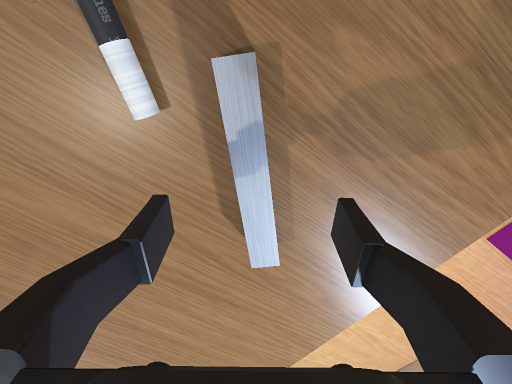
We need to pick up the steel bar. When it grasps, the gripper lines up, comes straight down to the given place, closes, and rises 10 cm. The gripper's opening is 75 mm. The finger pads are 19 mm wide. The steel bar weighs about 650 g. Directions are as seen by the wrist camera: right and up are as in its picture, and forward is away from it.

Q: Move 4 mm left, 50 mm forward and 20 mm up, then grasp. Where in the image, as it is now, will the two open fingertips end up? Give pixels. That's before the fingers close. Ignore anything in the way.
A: (191, 177) and (304, 179)

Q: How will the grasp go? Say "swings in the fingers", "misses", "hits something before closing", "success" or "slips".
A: success

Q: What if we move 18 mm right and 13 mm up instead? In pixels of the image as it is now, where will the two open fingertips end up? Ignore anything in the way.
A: (211, 185) and (373, 188)

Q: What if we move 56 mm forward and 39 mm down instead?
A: (198, 265) and (308, 266)
